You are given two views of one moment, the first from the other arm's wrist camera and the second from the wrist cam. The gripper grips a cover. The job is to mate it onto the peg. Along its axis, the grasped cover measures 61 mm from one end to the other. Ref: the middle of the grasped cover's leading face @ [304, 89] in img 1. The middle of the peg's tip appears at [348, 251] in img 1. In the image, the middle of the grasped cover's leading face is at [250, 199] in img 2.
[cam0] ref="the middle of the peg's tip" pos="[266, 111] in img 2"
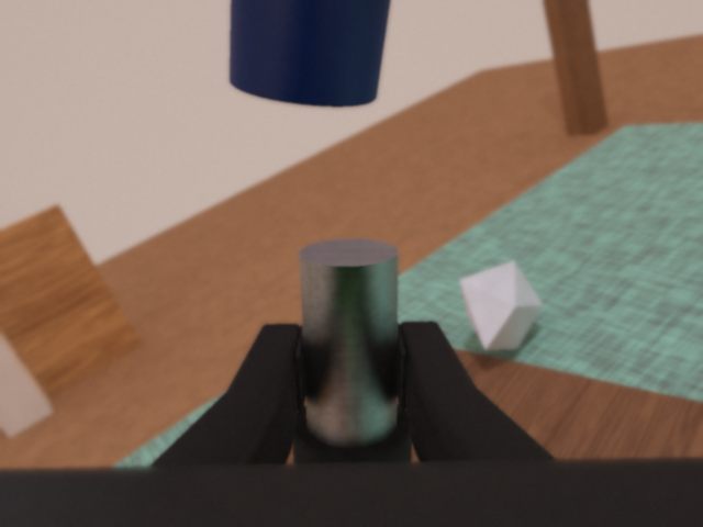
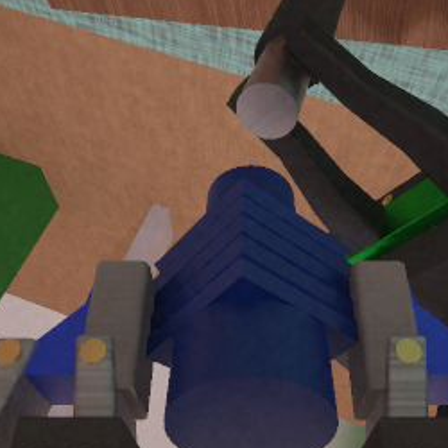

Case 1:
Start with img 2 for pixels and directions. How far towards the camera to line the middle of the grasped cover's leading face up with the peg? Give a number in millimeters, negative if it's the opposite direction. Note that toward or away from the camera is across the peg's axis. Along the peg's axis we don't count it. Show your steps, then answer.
Img 2: leading end at [250, 199], peg at [266, 111]
Img 1: leading end at [304, 89], peg at [348, 251]
Let g be the gap along the axis, d the offset away from img 2's camera, and s the offset to the right in img 2
s ≈ 4.9 mm
In img 2 it looks 21.9 mm out along the axis: 0.52 g + 0.86 d - 0.03 s = 21.9
In img 1 it looks 24.6 mm out along the axis: 0.96 g - 0.11 d - 0.25 s = 24.6
Solving: g = 27.9 mm, d = 8.8 mm
Answer: 8.8

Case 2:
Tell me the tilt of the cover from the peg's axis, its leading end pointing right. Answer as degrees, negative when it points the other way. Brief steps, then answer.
Leading end at [250, 199]
50 mm back along its center line: [250, 370]
If it were straight, that would be at [189, 361]
The difference has a component of 60.0 px right
At about 5.37 px/mm, that's 60.0 / 5.37 = 11.2 mm
Its rear end leans asin(11.2 / 50) = 13° that way, so its leading end points left
Answer: -13
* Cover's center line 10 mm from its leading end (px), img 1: [310, 17]
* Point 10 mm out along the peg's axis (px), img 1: [347, 196]
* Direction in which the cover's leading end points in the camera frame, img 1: [-0.12, 0.87, 0.47]
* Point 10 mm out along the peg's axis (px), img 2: [259, 129]
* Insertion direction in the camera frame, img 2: [0.23, -0.60, 0.77]
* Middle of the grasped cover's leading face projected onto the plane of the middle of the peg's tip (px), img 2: [272, 142]
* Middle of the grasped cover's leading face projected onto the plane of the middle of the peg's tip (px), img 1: [311, 265]
